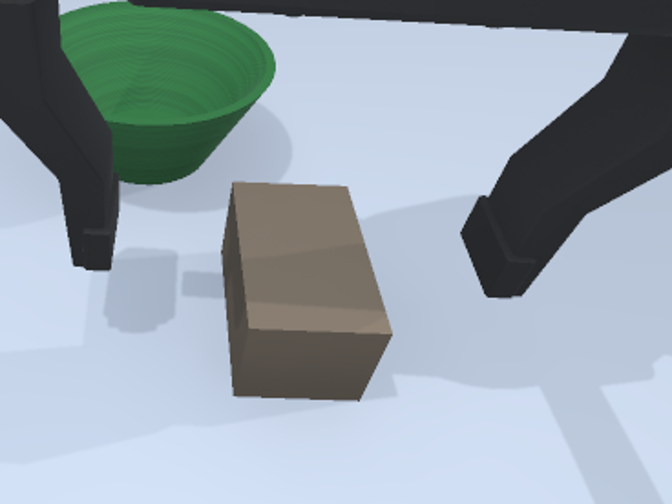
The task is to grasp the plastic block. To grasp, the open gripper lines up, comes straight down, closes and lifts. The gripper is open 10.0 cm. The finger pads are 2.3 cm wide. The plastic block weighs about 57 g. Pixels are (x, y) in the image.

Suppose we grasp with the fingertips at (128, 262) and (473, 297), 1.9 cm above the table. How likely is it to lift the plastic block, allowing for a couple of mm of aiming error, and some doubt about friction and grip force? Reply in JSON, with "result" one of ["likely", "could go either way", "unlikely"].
{"result": "likely"}
